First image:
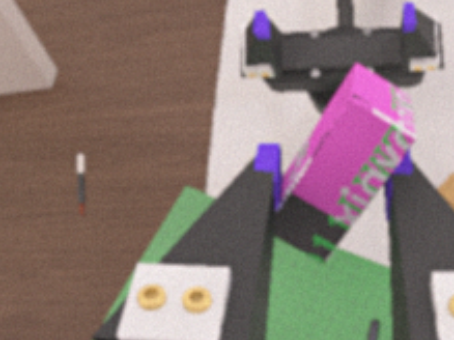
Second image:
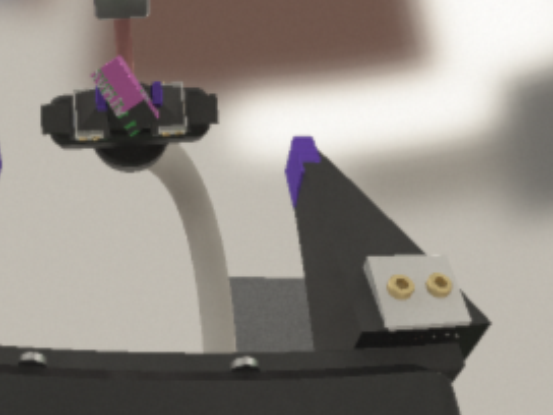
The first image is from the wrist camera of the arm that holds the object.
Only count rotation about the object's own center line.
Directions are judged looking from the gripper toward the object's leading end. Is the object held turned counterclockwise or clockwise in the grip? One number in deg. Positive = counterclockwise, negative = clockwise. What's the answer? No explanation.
-30
